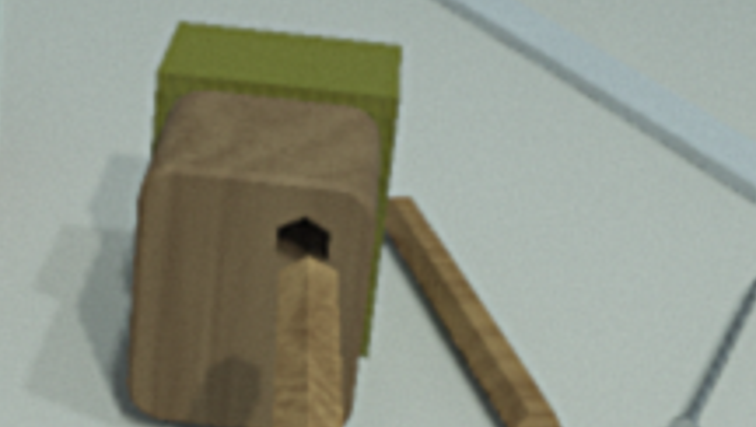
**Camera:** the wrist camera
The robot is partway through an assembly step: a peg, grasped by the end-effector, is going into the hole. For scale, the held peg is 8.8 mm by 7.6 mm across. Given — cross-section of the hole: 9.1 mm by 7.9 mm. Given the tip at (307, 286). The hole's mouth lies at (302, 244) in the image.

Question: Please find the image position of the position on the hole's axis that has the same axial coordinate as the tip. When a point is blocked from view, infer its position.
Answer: (289, 333)

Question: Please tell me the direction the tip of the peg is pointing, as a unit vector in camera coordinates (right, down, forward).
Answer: [0.00, -0.44, 0.90]

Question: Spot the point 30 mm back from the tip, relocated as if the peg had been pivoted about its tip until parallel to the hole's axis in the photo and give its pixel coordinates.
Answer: (293, 397)

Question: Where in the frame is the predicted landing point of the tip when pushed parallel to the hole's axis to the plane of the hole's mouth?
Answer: (319, 201)

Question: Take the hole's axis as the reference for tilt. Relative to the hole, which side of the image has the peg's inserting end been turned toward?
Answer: Left

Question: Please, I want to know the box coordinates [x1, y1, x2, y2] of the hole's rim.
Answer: [274, 217, 330, 271]

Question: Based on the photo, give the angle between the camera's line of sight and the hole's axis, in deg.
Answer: 23.9 deg

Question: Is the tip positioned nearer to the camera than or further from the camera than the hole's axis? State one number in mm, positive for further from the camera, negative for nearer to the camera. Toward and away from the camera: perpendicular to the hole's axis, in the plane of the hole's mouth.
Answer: -7

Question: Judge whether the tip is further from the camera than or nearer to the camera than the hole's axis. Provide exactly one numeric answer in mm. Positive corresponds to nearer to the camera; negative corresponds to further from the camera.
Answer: 7

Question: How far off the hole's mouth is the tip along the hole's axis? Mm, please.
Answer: 29 mm
